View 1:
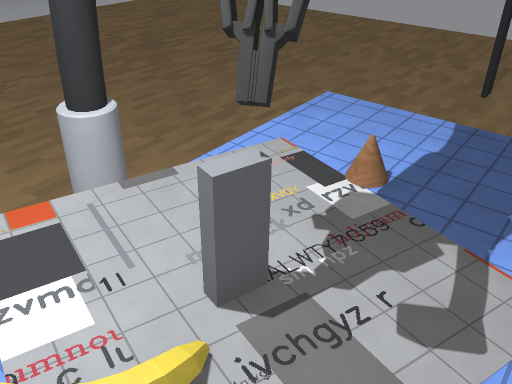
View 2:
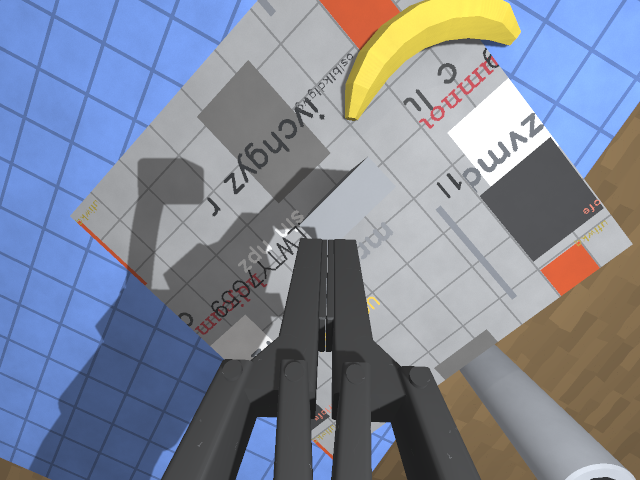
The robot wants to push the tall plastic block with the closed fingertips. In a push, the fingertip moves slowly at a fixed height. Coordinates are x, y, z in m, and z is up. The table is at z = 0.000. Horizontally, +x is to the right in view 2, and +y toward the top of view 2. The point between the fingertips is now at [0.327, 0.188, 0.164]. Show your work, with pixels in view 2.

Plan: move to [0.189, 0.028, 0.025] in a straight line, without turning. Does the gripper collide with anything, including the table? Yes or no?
Path of the gripper's tip: [327, 257] to [196, 368]
Height above the table: 0.164 m to 0.025 m
Nothing is in the way.
Answer: No
